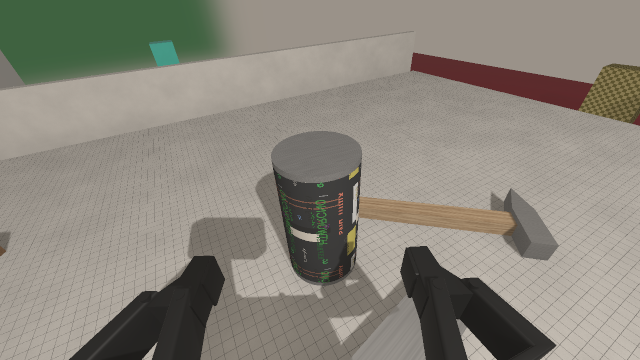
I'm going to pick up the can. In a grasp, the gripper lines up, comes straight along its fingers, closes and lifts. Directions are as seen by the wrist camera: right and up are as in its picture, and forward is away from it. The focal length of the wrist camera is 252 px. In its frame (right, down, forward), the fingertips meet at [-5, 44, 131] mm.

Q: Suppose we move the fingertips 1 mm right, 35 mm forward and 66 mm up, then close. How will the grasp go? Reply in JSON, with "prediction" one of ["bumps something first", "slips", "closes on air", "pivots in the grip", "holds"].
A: {"prediction": "slips"}
